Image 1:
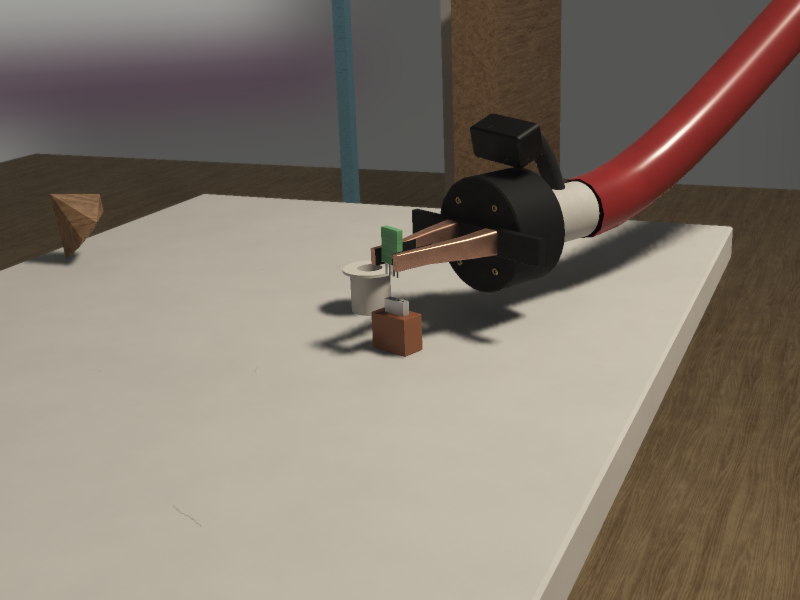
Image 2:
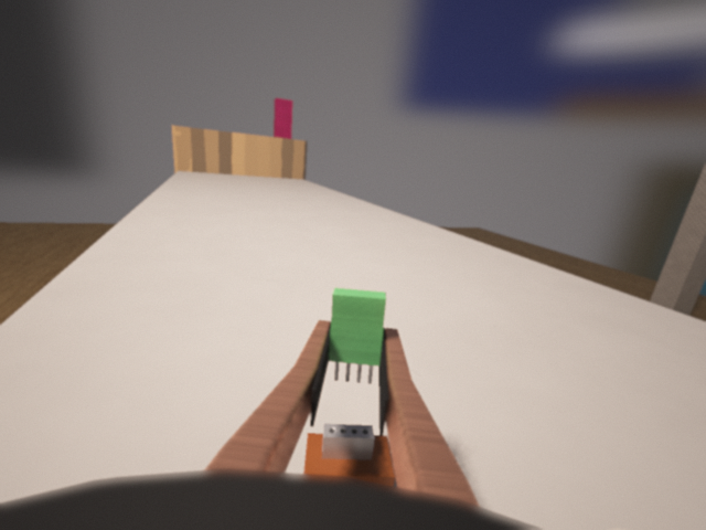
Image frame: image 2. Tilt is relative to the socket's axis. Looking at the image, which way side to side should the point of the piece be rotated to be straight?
Left
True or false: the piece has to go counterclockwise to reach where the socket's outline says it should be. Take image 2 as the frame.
True.
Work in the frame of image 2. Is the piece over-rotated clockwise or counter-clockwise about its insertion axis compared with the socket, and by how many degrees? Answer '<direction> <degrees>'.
clockwise 7
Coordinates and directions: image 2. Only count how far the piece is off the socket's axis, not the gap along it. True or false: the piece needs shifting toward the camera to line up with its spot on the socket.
True
